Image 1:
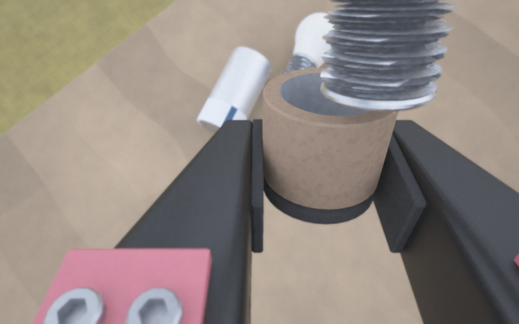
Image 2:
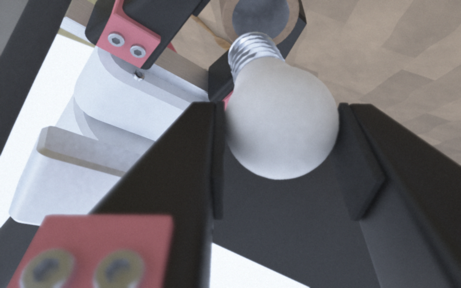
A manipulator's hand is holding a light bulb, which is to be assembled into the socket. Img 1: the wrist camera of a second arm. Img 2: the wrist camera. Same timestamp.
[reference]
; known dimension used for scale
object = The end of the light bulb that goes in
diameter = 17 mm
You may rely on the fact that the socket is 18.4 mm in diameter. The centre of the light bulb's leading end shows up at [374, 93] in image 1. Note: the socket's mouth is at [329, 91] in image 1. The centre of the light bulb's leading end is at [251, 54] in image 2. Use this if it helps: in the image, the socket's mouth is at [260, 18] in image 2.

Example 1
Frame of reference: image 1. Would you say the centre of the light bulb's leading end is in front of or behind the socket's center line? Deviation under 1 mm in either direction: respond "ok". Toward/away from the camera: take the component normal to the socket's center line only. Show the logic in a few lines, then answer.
Image 1: leading end at [374, 93], socket at [329, 91]
Image 2: leading end at [251, 54], socket at [260, 18]
Let g be the gap along the axis, d the offset away from image 1's camera, and s the offset to the right in image 1
s ≈ 7.2 mm
In image 1 it looks 0.3 mm out along the axis: 0.91 g + 0.4 d - 0.03 s = 0.3
In image 2 it looks -6.1 mm across the axis (right is positive): 0.97 d + 0.23 s = -6.1
Solving: g = 4.1 mm, d = -8.0 mm
Answer: In front

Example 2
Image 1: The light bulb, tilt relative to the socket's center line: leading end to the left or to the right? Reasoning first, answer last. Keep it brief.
Leading end at [374, 93]
10 mm back along its center line: [384, 22]
If it were straight, that would be at [390, 24]
The difference has a component of 5.3 px to the left
At about 7.76 px/mm, that's 5.3 / 7.76 = 0.7 mm
Its back end leans asin(0.7 / 10) = 4° that way, so its leading end points to the right
Answer: Right

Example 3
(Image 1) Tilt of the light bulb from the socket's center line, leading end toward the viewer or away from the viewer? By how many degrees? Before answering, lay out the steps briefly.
Leading end at [374, 93]
10 mm back along its center line: [384, 22]
If it were straight, that would be at [390, 24]
The difference has a component of 2.1 px away from the viewer
At about 1.8 px/mm, that's 2.1 / 1.8 = 1.2 mm
Its back end leans asin(1.2 / 10) = 7° that way, so its leading end points toward the viewer
Answer: 7 degrees toward
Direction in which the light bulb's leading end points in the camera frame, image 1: [0.03, 0.87, 0.49]
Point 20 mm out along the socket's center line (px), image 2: [271, 57]
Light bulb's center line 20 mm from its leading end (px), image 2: [265, 88]
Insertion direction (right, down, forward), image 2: [-0.09, -0.80, 0.59]
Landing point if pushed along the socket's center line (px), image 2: [250, 46]
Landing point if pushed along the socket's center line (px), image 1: [369, 117]

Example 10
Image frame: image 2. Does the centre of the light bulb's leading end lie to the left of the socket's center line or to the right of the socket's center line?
Left
